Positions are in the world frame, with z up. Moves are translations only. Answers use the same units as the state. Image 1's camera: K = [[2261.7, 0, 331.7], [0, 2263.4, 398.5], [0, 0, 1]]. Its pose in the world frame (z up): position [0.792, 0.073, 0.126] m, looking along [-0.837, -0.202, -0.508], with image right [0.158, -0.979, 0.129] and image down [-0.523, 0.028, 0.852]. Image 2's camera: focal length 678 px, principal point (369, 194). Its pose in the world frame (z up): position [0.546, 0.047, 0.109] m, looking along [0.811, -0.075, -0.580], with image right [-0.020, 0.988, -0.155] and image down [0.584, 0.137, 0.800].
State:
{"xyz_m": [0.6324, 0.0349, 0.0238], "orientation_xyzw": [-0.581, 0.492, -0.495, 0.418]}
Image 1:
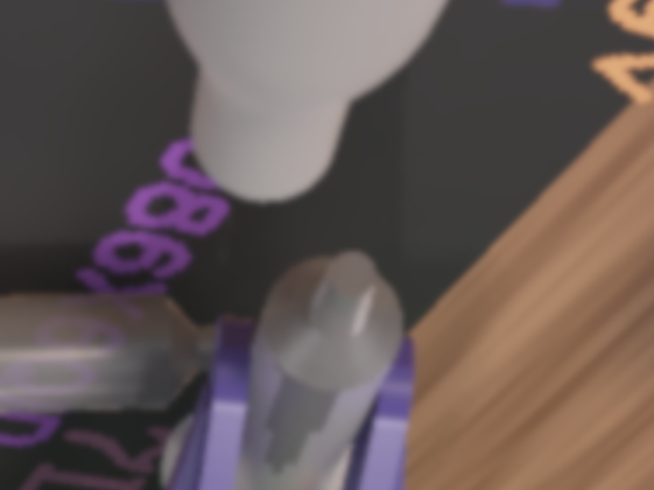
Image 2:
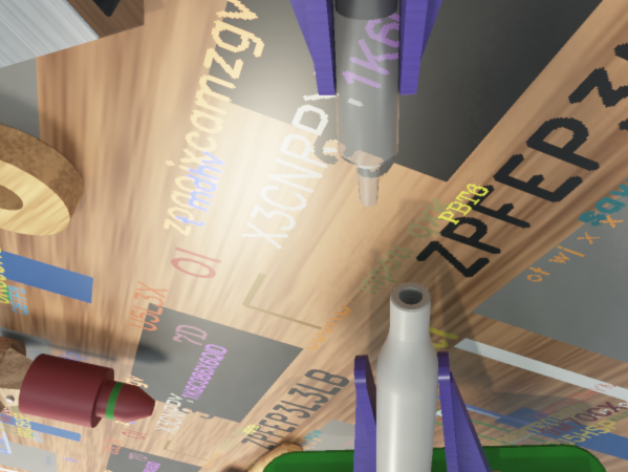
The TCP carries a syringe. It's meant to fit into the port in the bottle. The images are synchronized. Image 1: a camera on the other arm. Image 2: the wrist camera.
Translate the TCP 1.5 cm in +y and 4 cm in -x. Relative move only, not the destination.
[-0.0400, 0.0150, 0.0000]
